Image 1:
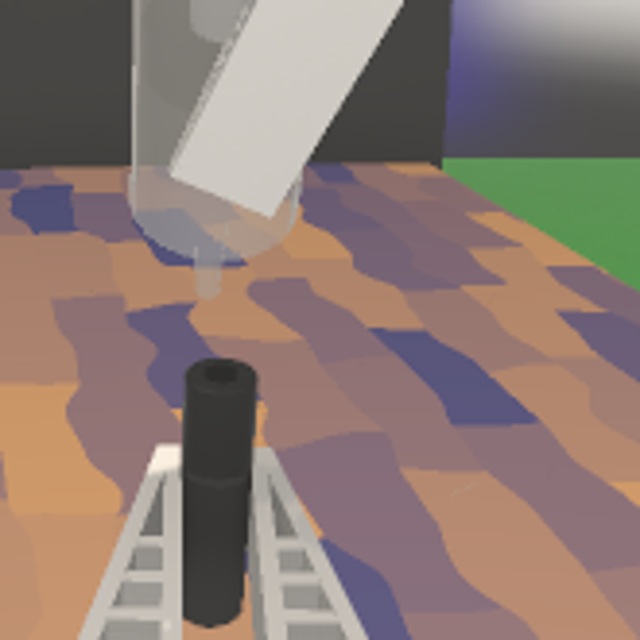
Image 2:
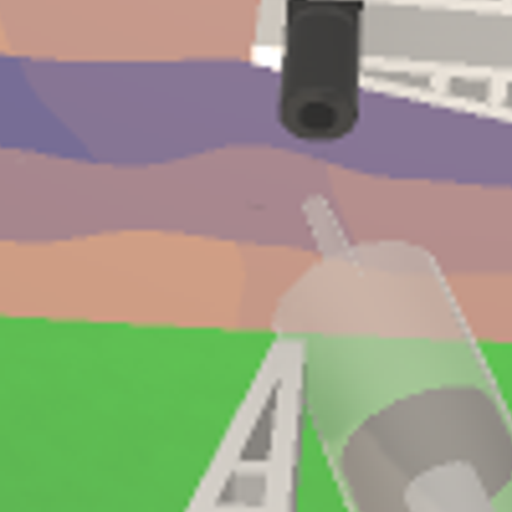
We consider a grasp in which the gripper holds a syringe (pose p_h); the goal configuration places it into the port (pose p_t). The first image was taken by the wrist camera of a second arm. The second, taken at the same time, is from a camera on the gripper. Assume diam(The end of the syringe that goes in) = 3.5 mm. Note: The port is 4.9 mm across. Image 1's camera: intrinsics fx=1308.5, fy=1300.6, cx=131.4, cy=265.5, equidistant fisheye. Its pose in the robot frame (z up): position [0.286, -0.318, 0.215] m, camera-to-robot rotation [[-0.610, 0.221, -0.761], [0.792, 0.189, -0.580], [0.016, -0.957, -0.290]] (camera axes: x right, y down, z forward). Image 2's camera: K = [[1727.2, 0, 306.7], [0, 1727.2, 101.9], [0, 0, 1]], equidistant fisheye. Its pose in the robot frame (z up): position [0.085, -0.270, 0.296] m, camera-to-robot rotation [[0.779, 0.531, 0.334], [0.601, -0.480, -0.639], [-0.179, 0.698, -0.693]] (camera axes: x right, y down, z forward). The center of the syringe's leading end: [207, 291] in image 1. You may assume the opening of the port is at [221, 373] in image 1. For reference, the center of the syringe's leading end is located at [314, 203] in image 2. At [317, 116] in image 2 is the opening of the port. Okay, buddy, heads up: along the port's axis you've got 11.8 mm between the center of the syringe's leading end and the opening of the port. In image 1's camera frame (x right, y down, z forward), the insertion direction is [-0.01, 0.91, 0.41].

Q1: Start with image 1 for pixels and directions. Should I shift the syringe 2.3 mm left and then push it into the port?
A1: Not yet. That move goes the wrong way. Tilt the syringe's back end 21° away from the camera, pivoting on its tip. Move the syringe 2.3 mm right. Then slide it straight in.
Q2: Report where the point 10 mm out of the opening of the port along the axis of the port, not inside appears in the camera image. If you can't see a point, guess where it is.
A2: [225, 303]
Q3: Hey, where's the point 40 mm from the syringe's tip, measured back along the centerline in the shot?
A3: [227, 25]
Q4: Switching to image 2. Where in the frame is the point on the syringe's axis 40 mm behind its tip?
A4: [438, 481]
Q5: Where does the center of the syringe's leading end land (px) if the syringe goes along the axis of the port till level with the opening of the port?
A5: [318, 130]
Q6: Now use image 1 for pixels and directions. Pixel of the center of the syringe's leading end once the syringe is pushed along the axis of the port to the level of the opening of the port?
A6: [203, 374]
